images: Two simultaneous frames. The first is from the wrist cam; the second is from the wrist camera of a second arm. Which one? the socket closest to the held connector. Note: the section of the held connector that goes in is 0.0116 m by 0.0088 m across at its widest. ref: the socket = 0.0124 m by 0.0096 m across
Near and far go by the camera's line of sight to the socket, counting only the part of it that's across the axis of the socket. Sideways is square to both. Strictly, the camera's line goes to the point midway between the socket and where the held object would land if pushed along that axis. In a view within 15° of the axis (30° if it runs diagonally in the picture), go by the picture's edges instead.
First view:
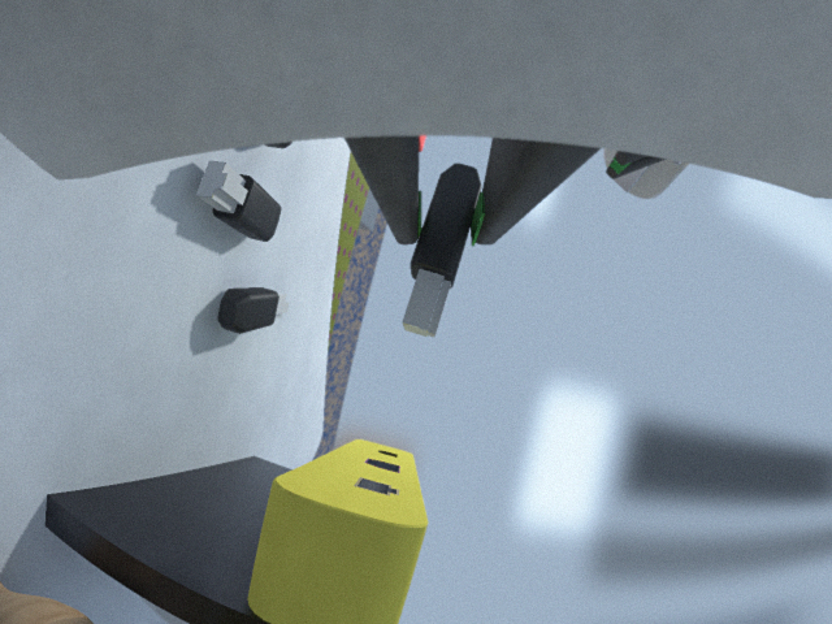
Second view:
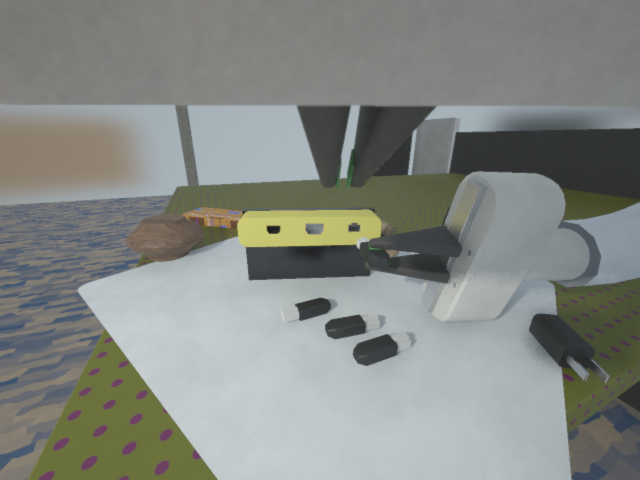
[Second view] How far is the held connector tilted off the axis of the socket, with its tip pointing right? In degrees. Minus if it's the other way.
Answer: -5
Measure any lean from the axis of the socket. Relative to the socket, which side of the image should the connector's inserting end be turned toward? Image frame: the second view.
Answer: Right
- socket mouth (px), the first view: (373, 486)
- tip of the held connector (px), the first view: (415, 330)
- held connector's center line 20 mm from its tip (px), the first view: (436, 261)
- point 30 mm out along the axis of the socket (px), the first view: (403, 374)
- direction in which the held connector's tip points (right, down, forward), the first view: [-0.29, 0.94, -0.19]
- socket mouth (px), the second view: (354, 228)
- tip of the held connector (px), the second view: (362, 242)
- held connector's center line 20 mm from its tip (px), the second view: (369, 250)
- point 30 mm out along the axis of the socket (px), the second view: (360, 238)
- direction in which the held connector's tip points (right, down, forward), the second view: [-0.17, -0.29, 0.94]
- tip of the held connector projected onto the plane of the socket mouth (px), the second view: (354, 228)
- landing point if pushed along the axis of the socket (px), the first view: (373, 486)
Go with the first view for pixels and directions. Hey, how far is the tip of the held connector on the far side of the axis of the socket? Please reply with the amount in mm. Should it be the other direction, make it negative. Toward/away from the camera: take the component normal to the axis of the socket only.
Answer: -0.1
